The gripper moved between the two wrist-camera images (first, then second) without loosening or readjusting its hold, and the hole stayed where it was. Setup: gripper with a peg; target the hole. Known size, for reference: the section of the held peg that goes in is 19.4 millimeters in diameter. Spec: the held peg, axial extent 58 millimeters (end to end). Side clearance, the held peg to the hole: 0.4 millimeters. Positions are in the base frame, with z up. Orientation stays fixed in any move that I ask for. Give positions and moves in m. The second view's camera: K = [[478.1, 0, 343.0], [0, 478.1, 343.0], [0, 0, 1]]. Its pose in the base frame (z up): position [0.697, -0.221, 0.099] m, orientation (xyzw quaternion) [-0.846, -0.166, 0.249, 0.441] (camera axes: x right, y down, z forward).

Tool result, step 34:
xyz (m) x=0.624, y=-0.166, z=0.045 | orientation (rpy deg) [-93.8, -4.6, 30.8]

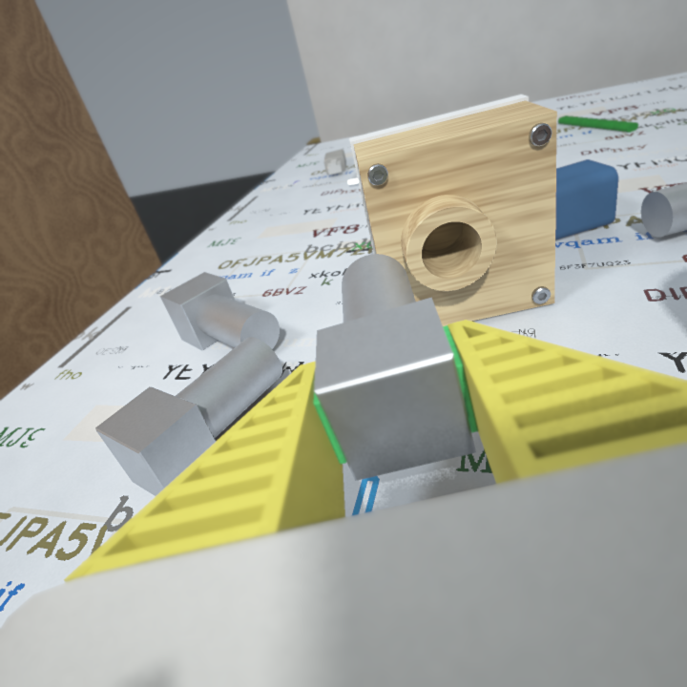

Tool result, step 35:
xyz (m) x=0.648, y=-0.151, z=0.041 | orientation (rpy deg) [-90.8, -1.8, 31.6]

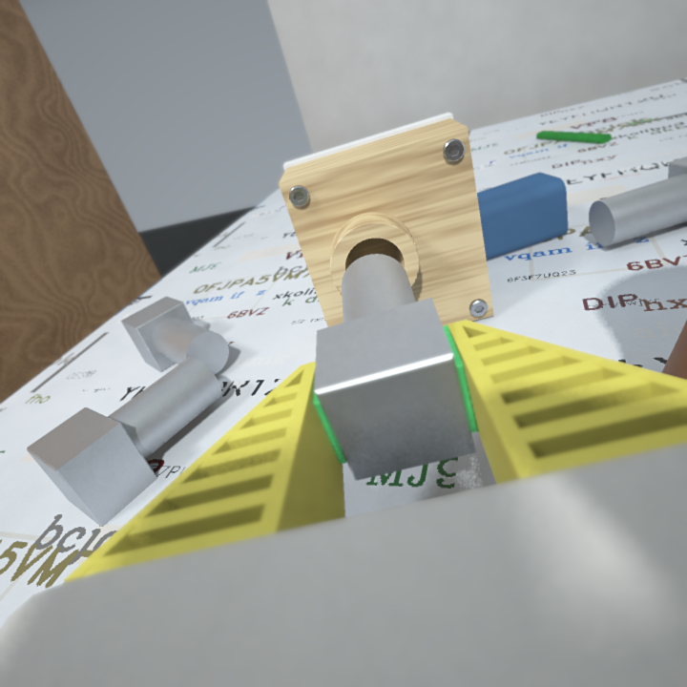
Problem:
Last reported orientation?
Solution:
[-90.8, -1.8, 31.6]
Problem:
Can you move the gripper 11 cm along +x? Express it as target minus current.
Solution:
x=0.110, y=0.000, z=0.000
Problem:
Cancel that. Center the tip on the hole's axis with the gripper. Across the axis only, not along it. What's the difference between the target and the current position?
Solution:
x=0.000, y=0.000, z=-0.005
